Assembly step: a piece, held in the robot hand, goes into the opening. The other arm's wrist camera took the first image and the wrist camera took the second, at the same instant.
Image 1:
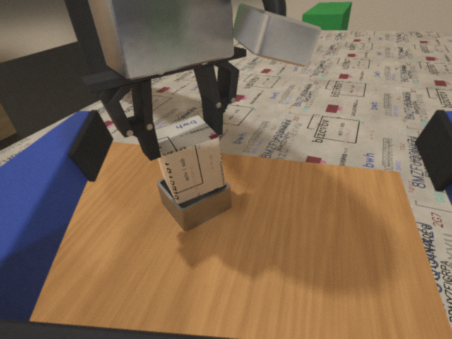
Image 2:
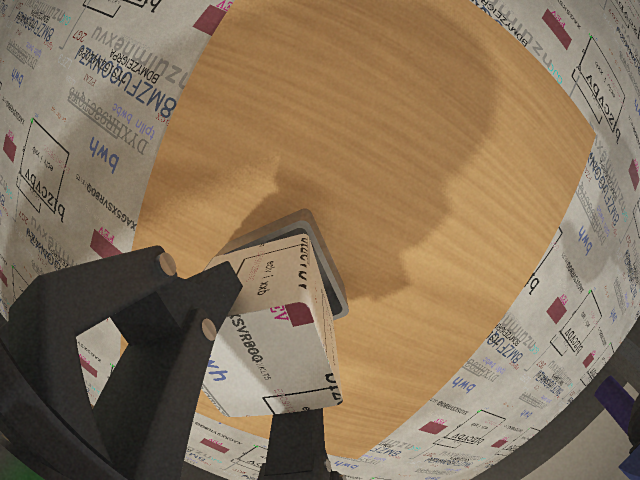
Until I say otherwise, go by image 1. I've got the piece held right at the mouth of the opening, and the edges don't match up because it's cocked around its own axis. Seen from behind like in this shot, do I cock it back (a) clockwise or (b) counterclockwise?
b
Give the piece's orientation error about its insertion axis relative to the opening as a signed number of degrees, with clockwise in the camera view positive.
9°
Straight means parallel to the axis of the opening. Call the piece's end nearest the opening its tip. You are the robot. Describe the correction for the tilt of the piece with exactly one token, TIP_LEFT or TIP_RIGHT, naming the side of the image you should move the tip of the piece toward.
TIP_LEFT
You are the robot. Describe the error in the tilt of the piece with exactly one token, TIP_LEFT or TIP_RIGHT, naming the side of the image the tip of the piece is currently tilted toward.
TIP_RIGHT
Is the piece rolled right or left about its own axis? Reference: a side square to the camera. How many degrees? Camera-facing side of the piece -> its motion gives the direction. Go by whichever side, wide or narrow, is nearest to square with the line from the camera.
right, 13°
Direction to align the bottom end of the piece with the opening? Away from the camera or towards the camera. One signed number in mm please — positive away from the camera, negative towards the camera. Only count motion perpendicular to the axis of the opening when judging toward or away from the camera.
-2
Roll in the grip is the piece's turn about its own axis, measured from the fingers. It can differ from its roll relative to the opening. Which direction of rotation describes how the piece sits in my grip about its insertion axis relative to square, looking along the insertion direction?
Clockwise
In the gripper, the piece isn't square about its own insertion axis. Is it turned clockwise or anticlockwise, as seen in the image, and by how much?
clockwise, 9°
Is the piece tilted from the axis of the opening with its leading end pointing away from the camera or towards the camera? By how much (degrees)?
away, 2°
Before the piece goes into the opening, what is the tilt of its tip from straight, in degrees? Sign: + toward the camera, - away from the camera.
-2°
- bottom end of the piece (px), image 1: [193, 180]
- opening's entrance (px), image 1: [192, 184]
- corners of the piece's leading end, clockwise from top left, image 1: [162, 175], [206, 159], [226, 184], [177, 204]
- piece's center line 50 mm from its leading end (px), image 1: [182, 135]
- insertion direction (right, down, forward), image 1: [0.06, 0.81, 0.58]
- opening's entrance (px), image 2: [278, 289]
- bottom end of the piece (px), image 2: [272, 290]
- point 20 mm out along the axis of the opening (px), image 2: [272, 312]
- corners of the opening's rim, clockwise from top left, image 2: [212, 265], [303, 225], [344, 311], [260, 340]
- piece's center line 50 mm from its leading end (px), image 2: [256, 369]
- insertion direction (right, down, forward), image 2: [-0.01, -0.31, 0.95]
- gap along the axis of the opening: 3 mm
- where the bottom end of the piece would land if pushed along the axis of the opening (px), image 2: [273, 288]
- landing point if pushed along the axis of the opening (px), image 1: [193, 182]
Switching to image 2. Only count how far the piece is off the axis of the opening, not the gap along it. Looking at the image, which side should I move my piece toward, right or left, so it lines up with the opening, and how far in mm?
Right, 3 mm
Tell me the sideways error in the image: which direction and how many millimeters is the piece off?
Left, 3 mm
